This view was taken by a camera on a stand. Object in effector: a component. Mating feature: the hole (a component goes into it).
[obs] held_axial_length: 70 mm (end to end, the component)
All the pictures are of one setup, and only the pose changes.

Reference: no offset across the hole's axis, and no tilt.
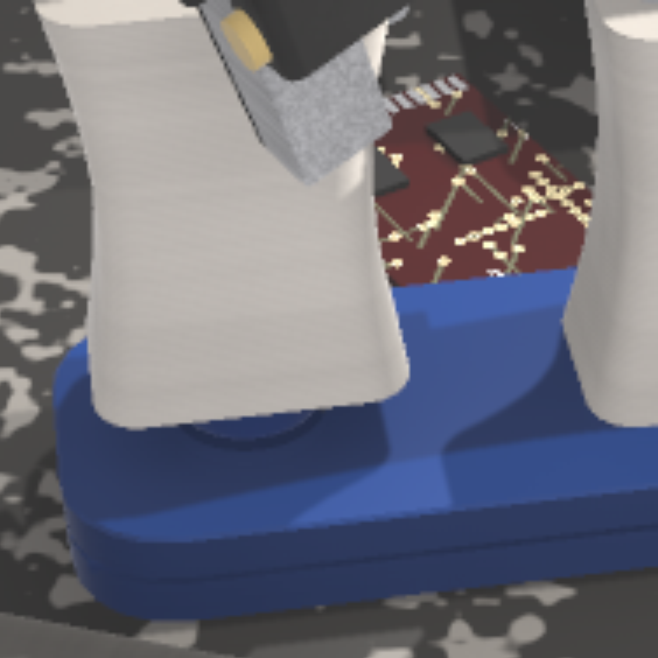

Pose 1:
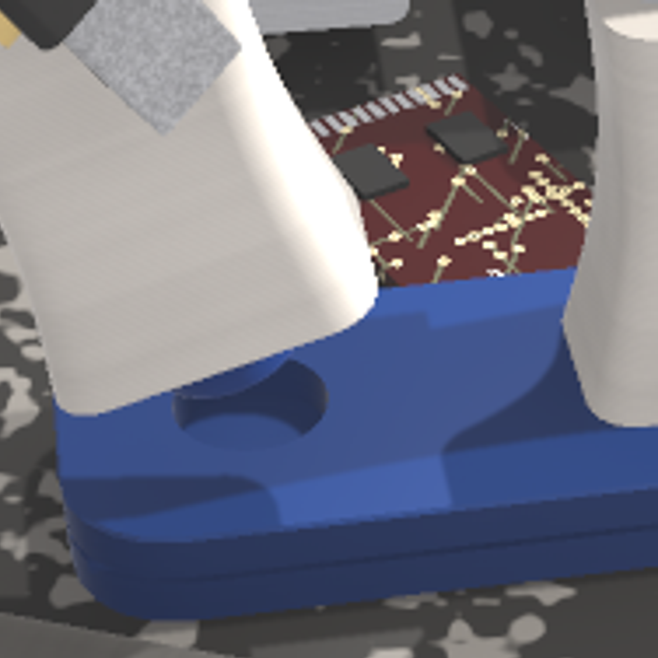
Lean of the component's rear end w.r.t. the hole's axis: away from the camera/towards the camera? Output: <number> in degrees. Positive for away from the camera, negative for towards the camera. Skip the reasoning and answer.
-3

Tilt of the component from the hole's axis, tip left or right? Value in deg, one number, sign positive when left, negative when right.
-15

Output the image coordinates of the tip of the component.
(227, 341)

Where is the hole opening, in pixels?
(250, 401)
